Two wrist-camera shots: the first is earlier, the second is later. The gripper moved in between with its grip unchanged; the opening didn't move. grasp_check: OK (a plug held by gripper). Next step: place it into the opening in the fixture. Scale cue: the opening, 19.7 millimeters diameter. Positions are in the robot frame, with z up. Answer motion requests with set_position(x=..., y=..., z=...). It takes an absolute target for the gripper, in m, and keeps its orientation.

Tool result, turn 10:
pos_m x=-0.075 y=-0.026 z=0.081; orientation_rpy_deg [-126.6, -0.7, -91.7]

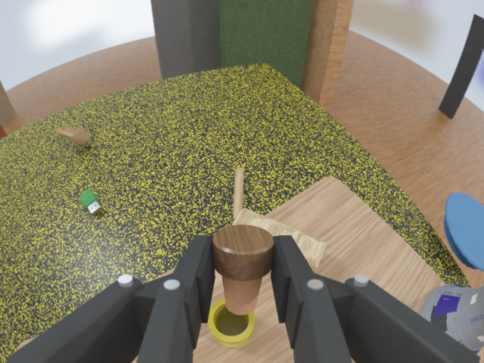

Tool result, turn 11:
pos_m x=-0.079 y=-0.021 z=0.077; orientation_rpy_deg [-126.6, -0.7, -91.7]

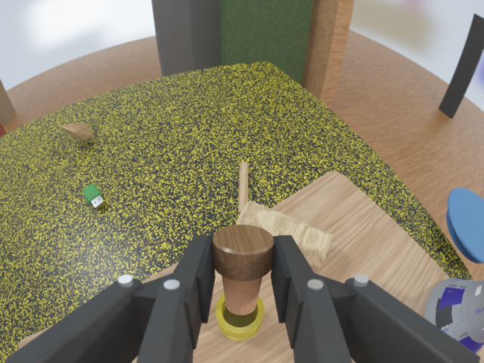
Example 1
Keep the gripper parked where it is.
set_position(x=-0.079, y=-0.021, z=0.077)
